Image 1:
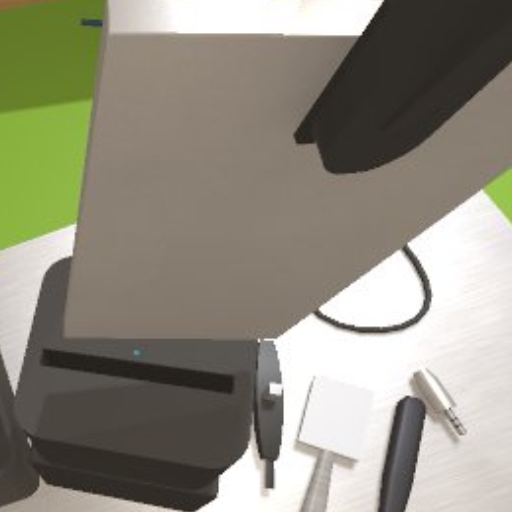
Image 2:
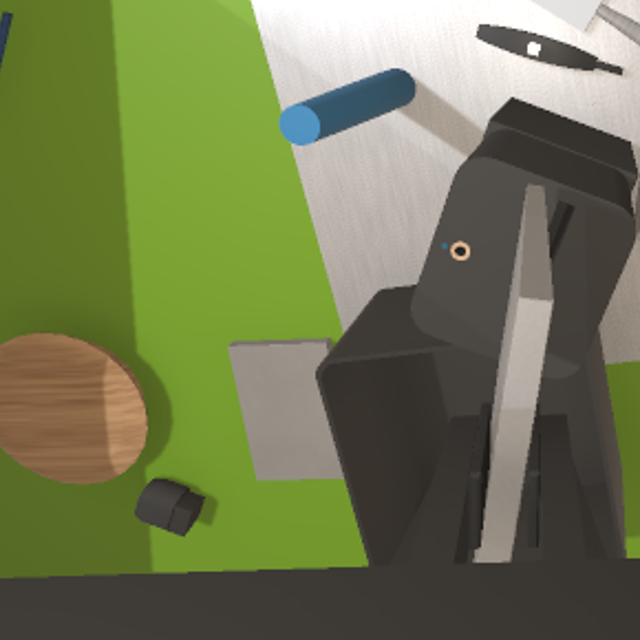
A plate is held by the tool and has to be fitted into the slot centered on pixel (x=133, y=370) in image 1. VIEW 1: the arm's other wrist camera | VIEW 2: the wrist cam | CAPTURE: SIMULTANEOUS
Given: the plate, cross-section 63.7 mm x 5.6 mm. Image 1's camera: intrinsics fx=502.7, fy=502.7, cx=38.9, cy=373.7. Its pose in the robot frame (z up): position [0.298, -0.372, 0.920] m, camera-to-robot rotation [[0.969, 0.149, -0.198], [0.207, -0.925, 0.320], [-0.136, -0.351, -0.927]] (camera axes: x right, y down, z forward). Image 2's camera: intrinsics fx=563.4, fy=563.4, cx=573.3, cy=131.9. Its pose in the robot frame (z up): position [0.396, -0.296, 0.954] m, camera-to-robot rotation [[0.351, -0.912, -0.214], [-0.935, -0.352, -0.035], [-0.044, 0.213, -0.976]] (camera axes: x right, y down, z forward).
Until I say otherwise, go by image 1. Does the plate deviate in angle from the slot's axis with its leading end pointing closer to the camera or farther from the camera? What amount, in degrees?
3.4° farther
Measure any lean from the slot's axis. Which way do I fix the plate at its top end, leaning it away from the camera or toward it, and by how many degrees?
Away from the camera, 3.4°
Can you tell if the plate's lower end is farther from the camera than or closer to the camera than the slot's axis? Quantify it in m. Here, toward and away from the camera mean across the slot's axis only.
0.0072 m farther
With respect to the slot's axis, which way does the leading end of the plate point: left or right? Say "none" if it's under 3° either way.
left
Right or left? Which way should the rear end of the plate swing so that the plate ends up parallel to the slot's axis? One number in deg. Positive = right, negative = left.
-8.9
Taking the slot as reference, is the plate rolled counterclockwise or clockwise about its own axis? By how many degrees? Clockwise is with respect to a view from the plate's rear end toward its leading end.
11.2° counterclockwise
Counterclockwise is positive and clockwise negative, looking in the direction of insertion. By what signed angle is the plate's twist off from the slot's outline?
+11.2°
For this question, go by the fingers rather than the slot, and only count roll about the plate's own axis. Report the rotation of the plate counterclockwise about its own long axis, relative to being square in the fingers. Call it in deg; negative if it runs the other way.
-7.7
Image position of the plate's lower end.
(169, 330)
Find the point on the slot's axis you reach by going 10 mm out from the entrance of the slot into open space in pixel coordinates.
(134, 358)
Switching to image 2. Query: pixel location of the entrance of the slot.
(537, 279)
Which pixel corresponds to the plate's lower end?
(521, 276)
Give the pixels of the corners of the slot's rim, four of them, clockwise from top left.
(559, 201), (575, 207), (517, 352), (502, 347)
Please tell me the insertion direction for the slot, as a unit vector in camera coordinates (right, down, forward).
[0.04, -0.21, 0.98]
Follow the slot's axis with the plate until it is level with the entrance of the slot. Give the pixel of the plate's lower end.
(528, 252)
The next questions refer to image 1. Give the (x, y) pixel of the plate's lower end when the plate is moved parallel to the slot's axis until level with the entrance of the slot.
(163, 354)
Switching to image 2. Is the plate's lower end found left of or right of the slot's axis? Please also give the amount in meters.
0.0060 m left
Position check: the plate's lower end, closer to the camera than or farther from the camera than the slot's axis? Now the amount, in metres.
0.0096 m closer
